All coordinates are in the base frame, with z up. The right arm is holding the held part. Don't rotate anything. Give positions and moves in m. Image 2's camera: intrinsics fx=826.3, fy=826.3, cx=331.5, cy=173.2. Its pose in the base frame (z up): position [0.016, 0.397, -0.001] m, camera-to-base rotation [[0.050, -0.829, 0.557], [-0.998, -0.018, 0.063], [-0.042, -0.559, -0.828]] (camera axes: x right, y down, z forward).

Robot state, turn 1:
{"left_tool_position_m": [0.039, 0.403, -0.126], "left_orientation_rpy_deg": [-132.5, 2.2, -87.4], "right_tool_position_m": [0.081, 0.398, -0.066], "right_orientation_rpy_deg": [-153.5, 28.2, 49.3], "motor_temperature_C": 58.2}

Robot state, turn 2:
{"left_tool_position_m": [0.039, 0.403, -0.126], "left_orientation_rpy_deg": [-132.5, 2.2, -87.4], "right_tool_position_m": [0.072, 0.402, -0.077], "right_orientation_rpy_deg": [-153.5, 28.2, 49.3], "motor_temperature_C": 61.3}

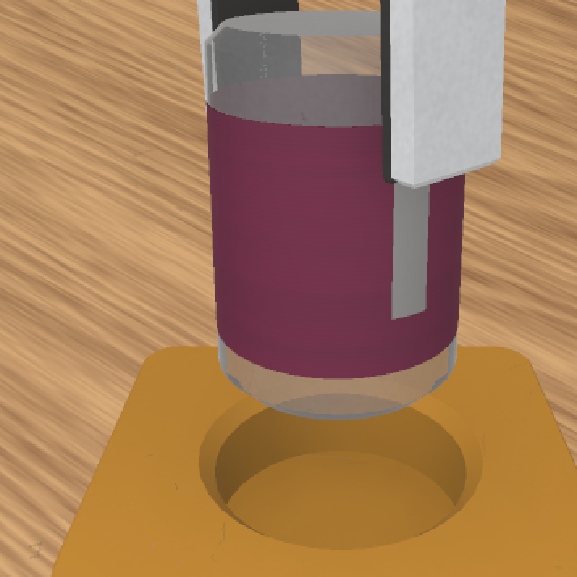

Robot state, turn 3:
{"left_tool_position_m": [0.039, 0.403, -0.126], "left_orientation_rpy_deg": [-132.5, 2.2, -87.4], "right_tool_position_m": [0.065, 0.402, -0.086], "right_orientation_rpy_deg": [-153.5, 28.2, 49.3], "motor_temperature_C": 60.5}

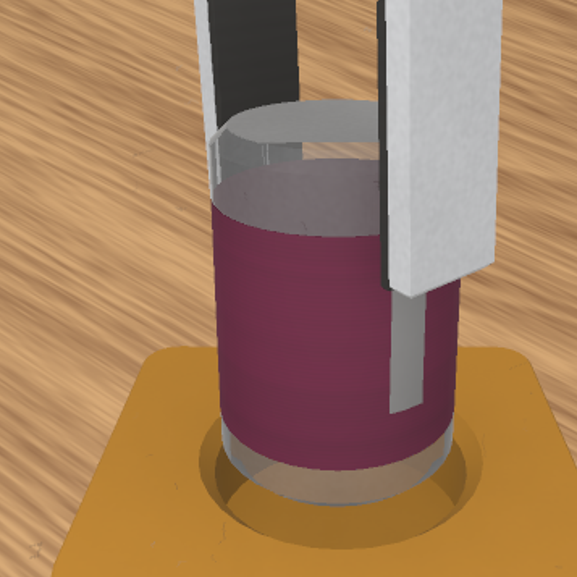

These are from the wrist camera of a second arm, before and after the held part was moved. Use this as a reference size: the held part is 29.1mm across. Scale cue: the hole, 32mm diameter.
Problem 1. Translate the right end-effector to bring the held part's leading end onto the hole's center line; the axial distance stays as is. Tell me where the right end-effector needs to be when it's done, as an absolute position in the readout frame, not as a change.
[0.065, 0.402, -0.086]

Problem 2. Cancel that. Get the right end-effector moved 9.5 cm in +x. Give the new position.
[0.160, 0.402, -0.086]
